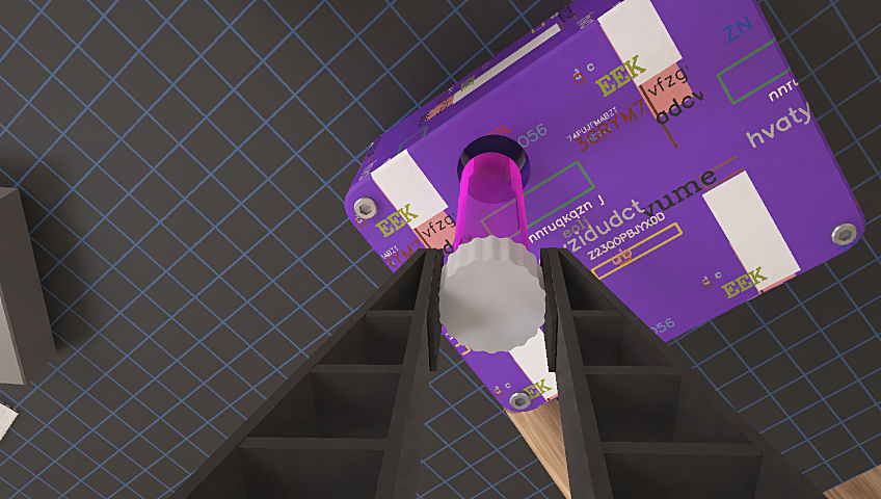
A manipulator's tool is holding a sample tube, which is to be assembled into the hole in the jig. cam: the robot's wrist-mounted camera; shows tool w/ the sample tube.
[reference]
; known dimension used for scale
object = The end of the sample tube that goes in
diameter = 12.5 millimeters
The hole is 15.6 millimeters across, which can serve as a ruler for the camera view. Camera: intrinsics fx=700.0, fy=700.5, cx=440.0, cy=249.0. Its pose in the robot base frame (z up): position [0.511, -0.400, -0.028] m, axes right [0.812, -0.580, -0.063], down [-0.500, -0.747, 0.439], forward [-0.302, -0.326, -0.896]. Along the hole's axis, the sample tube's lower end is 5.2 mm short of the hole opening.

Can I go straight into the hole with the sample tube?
Yes. It's lined up and straight, so slide it straight in.
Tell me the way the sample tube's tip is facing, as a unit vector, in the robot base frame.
[0.00, 0.00, -1.00]
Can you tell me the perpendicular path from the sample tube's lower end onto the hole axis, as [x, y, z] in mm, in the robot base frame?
[0.6, -0.1, 0.0]
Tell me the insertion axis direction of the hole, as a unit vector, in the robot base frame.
[0.00, 0.00, -1.00]
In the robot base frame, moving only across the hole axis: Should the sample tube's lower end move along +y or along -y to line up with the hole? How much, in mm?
-y, 0.1 mm
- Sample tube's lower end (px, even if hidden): (491, 179)
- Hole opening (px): (493, 170)
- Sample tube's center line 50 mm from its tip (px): (491, 301)
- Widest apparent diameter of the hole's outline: 73 px
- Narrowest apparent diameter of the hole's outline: 69 px
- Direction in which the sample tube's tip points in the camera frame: [0.06, -0.44, 0.90]
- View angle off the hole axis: 20°
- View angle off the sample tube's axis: 20°
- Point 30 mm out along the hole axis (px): (494, 227)
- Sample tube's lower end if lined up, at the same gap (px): (493, 178)
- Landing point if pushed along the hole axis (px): (491, 171)
